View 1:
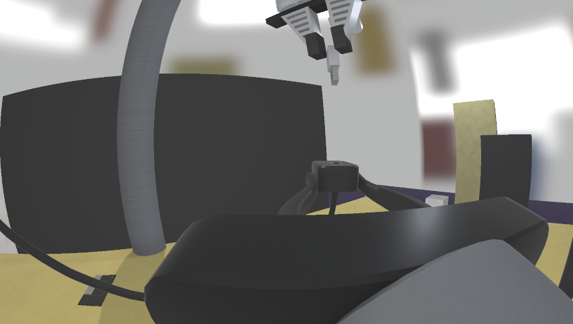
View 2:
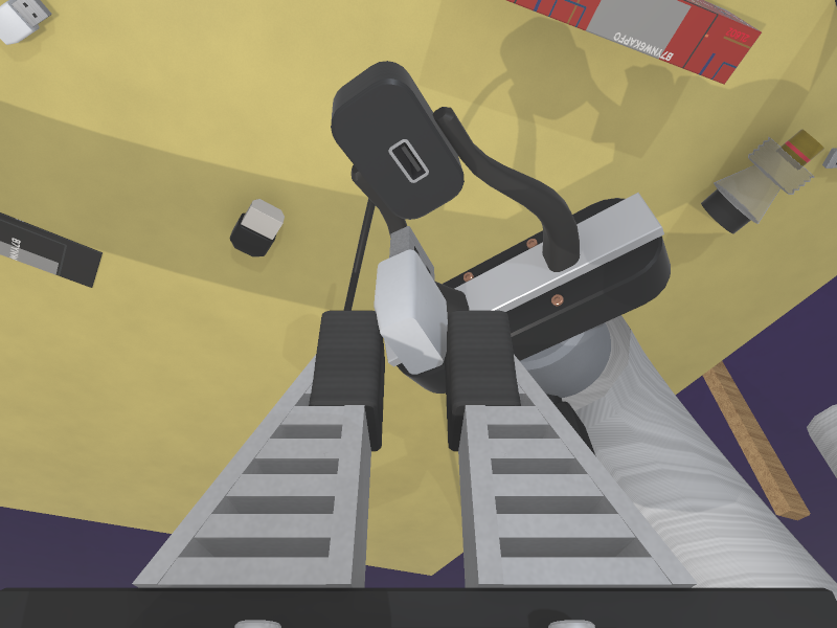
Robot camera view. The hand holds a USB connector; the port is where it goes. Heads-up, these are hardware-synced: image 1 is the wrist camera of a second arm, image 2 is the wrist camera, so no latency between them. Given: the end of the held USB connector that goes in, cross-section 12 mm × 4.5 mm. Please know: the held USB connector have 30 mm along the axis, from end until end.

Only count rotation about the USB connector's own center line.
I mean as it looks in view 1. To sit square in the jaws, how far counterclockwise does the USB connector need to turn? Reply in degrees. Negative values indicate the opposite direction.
27

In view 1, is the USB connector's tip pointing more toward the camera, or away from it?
toward

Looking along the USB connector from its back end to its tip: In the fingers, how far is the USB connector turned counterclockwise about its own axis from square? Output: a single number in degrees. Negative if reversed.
27
